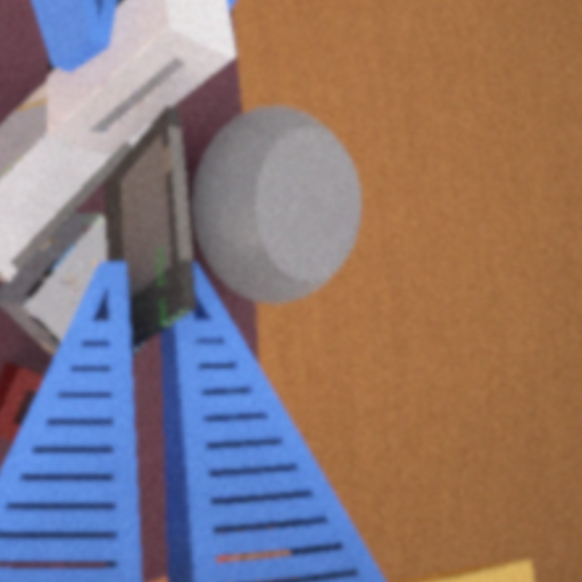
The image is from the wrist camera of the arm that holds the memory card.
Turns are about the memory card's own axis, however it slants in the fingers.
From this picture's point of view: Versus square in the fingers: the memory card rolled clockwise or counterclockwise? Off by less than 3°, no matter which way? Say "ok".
clockwise
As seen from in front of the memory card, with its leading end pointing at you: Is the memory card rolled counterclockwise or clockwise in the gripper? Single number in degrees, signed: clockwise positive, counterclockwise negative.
-20
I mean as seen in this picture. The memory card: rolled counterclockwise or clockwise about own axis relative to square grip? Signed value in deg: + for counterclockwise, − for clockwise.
-20
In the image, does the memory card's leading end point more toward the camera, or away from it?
away
